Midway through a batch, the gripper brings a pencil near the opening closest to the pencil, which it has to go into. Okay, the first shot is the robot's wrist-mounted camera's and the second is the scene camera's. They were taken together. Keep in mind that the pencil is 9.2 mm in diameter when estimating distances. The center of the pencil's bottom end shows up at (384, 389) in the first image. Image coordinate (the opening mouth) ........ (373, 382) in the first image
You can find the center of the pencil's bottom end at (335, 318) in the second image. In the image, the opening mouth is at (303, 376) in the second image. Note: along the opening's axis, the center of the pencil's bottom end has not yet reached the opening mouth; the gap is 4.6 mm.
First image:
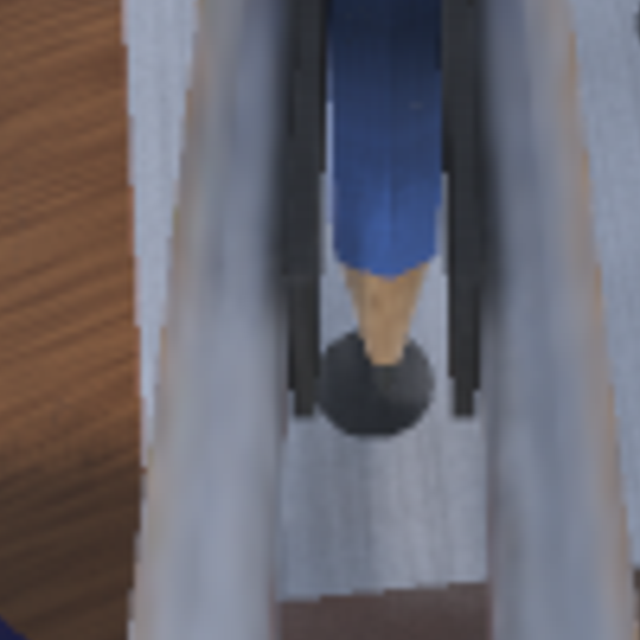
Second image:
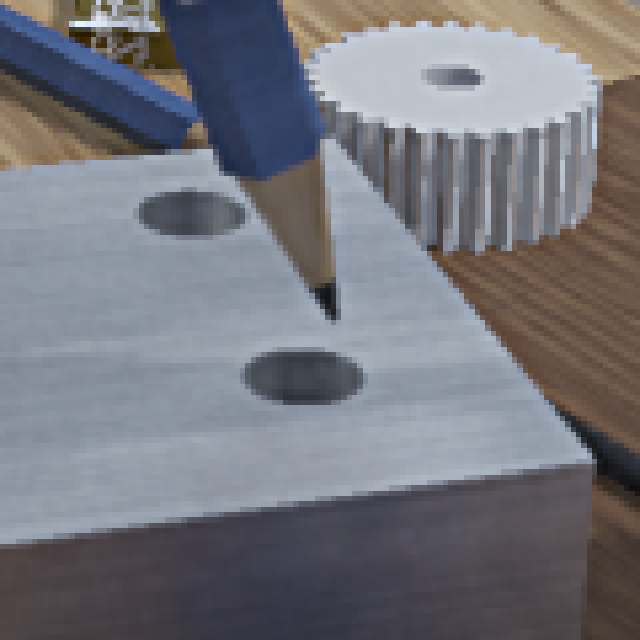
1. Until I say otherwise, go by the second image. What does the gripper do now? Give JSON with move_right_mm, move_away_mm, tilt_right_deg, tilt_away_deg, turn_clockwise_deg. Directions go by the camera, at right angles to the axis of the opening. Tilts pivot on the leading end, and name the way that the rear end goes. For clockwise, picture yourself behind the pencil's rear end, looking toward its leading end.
{"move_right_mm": -2.4, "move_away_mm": -1.6, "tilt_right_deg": 20, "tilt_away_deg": 5, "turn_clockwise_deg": 0}
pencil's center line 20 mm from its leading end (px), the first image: (384, 203)
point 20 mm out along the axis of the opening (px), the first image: (371, 273)
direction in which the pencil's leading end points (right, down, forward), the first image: [0.00, 0.81, 0.59]
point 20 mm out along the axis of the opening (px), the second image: (313, 153)
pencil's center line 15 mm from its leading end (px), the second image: (278, 165)
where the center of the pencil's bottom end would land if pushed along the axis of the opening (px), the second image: (332, 368)
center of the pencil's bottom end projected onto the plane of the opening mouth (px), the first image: (384, 412)
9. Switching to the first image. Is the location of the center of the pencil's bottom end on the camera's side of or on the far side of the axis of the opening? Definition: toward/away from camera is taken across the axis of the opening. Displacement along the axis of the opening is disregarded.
camera's side
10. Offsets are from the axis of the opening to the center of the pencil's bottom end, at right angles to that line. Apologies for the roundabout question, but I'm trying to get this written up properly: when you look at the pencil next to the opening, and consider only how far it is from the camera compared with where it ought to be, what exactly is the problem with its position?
It's too close to the camera
